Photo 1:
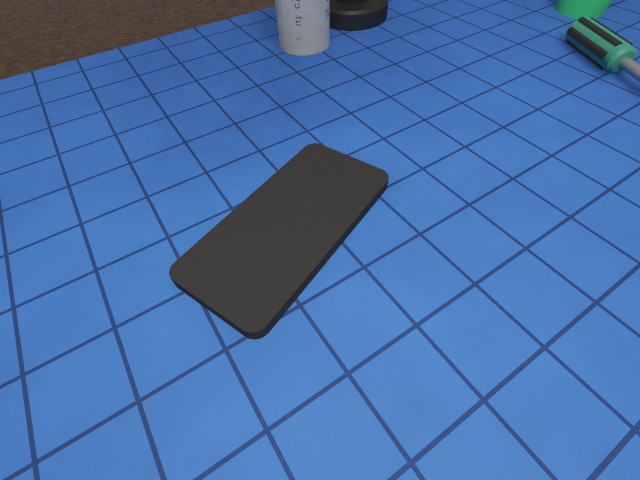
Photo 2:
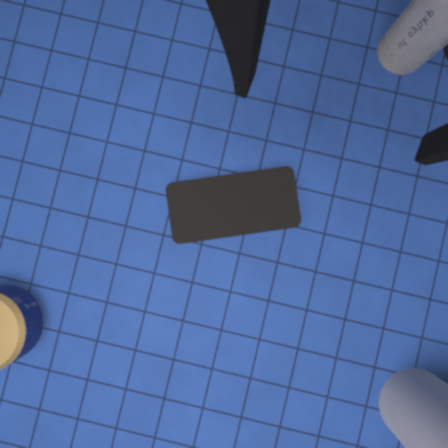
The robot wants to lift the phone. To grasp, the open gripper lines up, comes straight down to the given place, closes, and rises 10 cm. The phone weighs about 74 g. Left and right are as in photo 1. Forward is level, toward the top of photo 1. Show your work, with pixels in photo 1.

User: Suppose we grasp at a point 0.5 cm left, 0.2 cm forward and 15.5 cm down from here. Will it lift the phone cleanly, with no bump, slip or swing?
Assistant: Open fingertips: (238, 180) and (356, 141)
Their height above the table: 0.6 cm
Way in: clear.
The fingers overlap it by 0.3 cm from their tips.
They meet a corner or a slope.
That's too steep for friction to hold.
Answer: No.
